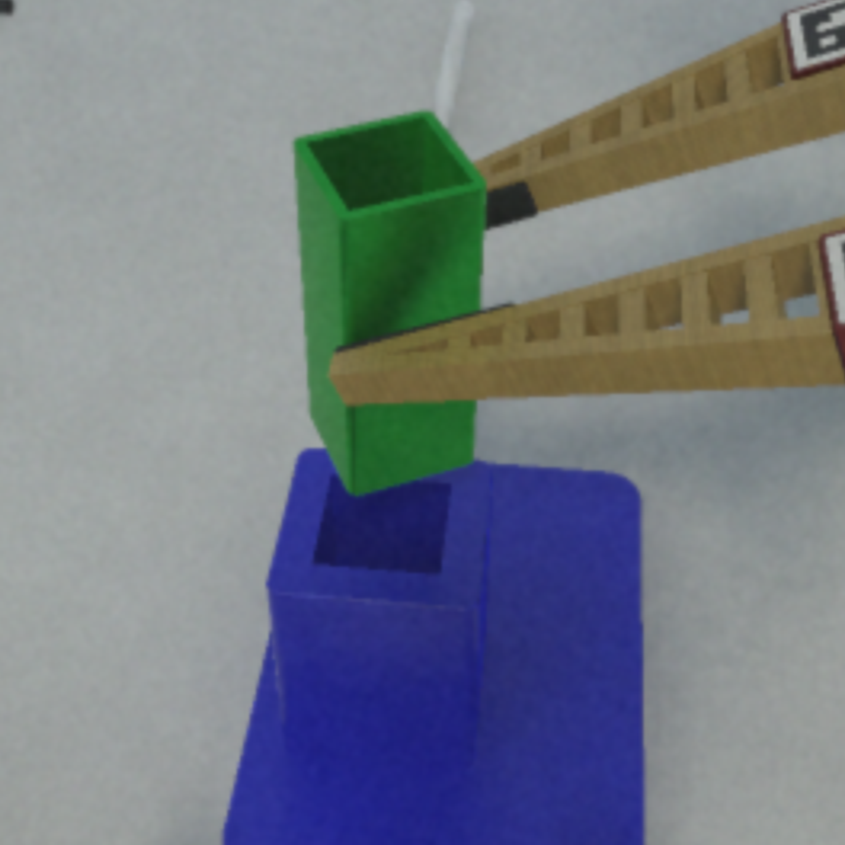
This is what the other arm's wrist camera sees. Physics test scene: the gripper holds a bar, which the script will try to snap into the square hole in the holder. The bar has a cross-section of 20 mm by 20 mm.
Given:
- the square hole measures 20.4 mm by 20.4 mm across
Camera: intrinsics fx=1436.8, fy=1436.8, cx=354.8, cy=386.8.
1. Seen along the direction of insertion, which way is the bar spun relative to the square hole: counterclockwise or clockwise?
It's spun counterclockwise.
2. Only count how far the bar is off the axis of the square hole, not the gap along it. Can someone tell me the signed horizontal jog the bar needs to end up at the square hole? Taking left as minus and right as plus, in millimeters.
-1 mm
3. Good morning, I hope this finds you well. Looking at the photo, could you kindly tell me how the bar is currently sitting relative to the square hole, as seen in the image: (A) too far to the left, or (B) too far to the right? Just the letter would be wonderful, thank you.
B
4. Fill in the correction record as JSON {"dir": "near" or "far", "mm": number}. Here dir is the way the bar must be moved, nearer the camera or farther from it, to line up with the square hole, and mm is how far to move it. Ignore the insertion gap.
{"dir": "far", "mm": 2}
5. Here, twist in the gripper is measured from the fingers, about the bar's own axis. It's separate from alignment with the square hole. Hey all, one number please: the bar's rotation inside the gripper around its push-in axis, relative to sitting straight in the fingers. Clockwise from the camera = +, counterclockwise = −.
-28°
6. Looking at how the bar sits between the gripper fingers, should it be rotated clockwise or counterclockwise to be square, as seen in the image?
Clockwise
